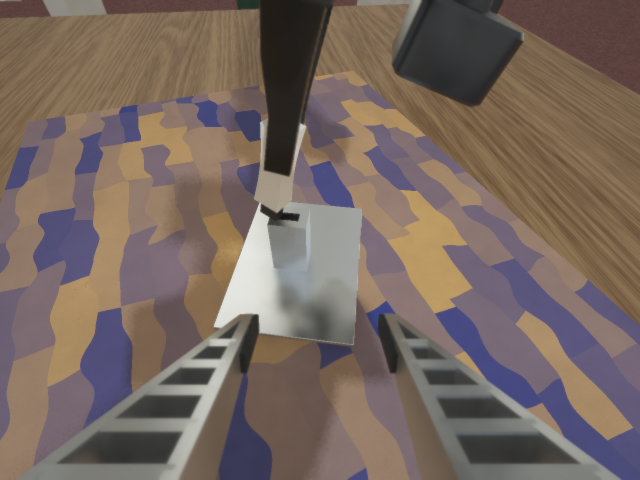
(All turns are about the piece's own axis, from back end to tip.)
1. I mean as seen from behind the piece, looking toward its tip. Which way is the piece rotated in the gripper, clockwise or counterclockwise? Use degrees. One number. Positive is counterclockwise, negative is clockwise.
-24.1

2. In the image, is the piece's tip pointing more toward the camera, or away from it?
away
